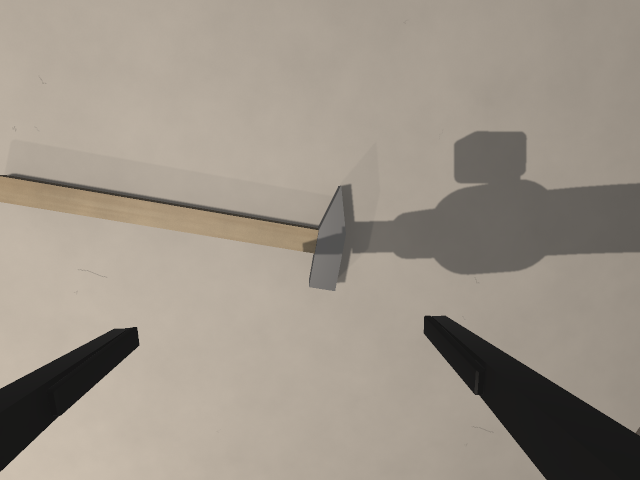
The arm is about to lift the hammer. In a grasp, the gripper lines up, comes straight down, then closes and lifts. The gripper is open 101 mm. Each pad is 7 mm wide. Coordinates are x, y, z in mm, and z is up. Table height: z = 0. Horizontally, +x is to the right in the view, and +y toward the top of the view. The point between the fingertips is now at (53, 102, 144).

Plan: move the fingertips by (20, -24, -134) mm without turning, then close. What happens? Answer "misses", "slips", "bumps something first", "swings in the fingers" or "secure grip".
secure grip

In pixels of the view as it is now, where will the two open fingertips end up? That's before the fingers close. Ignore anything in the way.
(260, 283) and (381, 279)

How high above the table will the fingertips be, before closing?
10 mm
